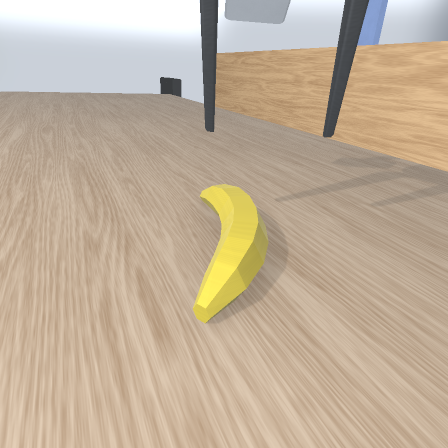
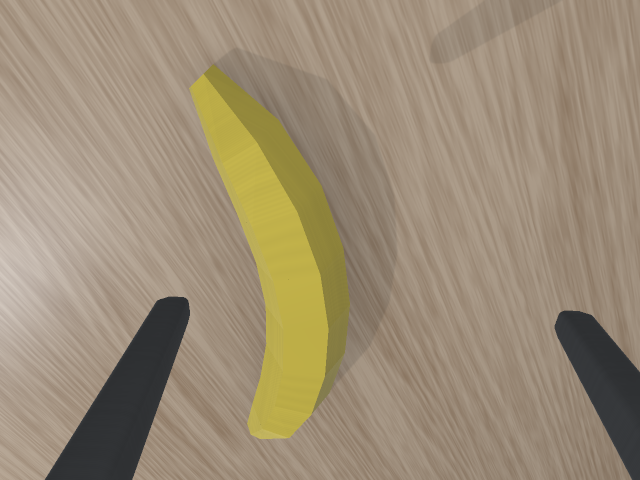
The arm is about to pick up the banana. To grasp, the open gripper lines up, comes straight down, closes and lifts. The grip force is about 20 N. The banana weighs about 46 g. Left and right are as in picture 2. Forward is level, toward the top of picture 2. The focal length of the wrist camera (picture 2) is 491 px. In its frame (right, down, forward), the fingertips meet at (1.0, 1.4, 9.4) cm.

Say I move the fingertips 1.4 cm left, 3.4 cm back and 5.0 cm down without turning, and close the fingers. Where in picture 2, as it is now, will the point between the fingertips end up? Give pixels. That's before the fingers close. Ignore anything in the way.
(311, 293)

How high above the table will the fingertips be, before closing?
0.9 cm

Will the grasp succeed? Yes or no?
Yes

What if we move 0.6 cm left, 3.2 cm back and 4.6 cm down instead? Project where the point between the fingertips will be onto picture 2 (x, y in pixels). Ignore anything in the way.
(335, 295)

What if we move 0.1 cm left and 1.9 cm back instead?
(361, 383)

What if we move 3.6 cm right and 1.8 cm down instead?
(529, 263)

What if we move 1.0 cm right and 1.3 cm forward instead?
(430, 259)

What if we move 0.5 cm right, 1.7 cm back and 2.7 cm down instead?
(379, 297)

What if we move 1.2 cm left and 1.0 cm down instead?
(311, 280)

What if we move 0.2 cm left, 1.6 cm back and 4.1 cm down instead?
(353, 263)
